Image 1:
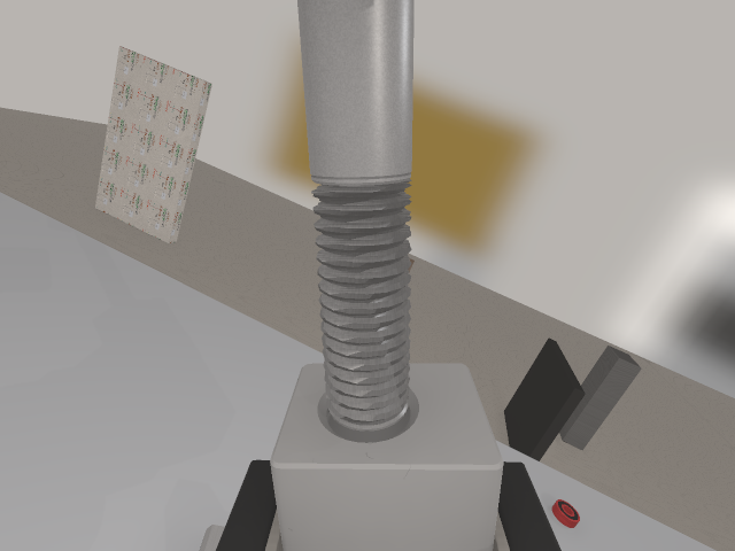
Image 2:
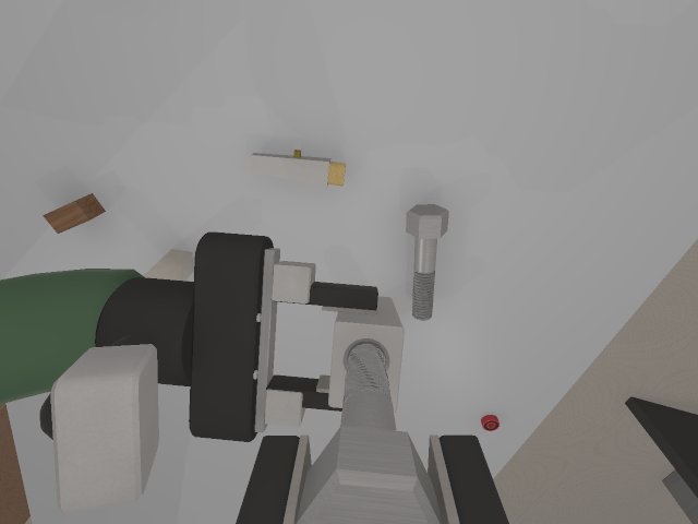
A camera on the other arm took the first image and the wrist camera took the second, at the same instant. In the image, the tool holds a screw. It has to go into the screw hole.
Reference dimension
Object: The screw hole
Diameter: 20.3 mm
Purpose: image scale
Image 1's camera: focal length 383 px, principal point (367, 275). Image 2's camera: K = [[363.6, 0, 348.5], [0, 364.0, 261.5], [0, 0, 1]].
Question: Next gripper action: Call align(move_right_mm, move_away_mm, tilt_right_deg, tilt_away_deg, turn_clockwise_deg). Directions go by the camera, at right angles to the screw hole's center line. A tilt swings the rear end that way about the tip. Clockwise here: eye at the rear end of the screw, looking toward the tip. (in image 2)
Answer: align(0.0, 0.0, 0, 0, 0)
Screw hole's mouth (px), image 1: (368, 404)
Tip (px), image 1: (368, 404)
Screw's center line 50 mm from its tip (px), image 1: (361, 193)
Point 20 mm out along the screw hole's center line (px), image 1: (366, 330)
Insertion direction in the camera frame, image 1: [0.03, 0.94, 0.34]
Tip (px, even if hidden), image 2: (366, 361)
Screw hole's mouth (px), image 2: (366, 361)
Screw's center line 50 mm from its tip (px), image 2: (367, 409)
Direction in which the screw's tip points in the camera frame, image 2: [0.04, -0.10, 0.99]
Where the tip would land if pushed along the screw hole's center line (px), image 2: (366, 360)
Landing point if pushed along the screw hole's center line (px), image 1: (368, 404)
